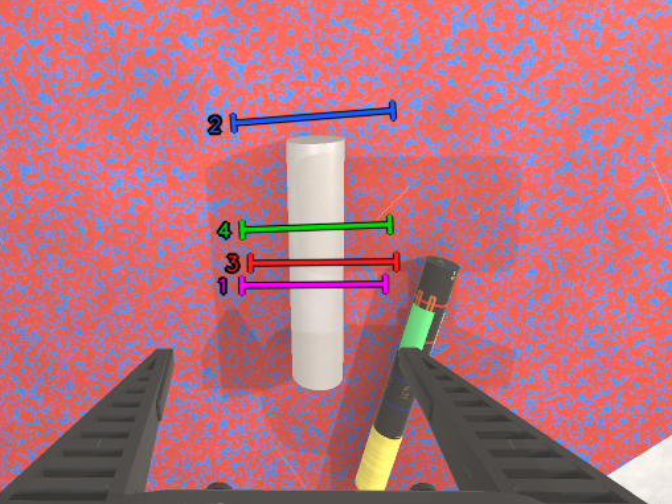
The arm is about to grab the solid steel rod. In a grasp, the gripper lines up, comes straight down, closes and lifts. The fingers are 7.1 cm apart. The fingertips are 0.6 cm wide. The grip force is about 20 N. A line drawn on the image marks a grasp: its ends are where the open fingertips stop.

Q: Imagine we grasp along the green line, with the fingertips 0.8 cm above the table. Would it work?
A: Yes.
